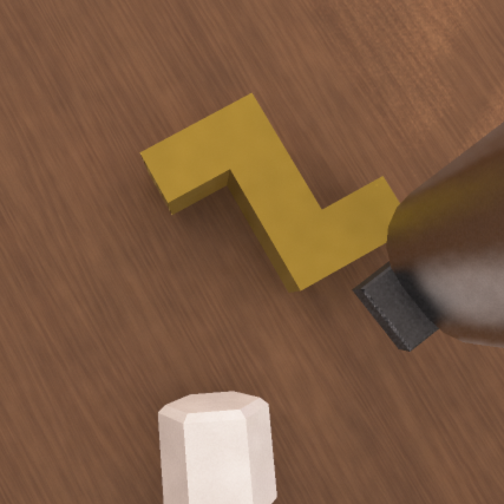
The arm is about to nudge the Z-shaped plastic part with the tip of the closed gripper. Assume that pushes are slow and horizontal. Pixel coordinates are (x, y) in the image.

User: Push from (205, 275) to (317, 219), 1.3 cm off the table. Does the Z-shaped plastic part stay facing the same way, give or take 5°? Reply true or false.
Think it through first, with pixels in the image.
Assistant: In the image, it goes mostly right.
The center of mass is at (271, 196).
The push's line passes below the center of mass.
Pushing right, below the center of mass, turns it counterclockwise.
Answer: false
